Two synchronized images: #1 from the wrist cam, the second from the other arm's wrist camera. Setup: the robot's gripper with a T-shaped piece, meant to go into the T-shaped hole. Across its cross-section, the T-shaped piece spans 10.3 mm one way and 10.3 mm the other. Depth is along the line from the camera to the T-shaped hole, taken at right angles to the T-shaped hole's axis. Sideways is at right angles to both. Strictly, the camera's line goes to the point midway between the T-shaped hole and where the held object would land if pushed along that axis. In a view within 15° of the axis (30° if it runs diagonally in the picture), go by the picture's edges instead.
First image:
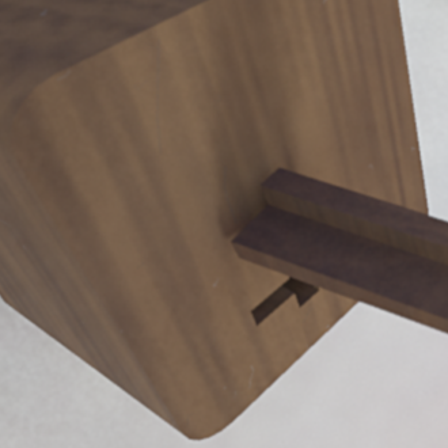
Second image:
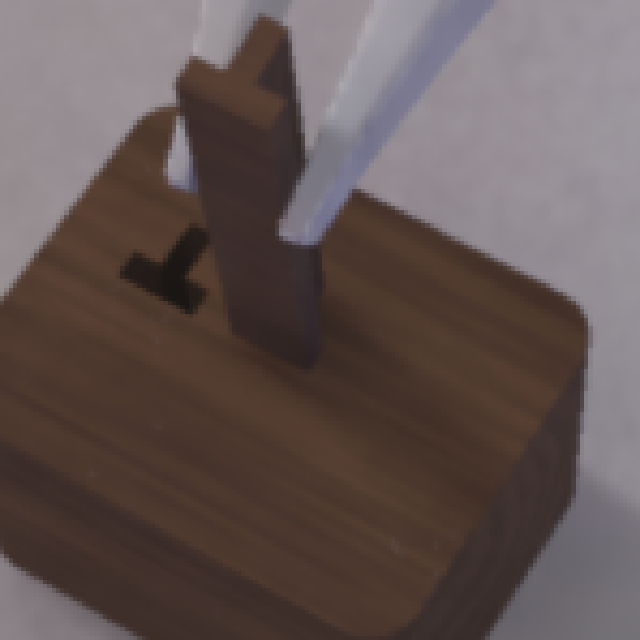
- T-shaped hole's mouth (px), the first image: (284, 292)
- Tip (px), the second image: (292, 316)
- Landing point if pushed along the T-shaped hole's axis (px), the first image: (257, 217)
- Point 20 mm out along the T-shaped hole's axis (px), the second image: (165, 172)

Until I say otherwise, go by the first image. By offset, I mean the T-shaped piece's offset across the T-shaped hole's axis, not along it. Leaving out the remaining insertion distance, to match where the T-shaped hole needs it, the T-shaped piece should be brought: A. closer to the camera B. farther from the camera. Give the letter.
B

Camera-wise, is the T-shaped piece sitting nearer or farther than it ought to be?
nearer
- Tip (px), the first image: (263, 221)
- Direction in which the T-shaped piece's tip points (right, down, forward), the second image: [0.05, 0.37, 0.93]
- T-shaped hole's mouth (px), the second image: (179, 262)
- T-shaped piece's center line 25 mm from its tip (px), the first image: (427, 277)
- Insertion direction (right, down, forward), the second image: [0.03, 0.50, 0.87]
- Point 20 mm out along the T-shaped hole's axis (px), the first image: (390, 356)
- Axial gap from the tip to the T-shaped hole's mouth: 1.1 mm
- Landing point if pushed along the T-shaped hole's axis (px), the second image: (292, 321)

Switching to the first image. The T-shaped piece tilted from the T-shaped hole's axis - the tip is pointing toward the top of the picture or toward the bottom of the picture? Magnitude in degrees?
Down, 8°

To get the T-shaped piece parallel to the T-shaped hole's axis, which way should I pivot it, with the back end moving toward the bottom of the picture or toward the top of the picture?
Down
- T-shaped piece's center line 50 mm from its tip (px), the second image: (261, 140)

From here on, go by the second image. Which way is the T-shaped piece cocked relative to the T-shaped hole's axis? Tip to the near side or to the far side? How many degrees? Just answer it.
Far side, 8°

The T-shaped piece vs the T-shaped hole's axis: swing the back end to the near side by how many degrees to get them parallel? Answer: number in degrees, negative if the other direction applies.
-8

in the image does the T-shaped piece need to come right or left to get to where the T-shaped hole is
left

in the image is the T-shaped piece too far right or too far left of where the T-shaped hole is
too far right

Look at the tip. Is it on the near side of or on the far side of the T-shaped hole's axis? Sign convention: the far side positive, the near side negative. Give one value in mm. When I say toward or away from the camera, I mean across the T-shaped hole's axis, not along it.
-9.8

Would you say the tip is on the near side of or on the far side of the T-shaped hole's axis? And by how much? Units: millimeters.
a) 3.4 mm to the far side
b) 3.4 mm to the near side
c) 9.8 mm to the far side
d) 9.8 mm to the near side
d
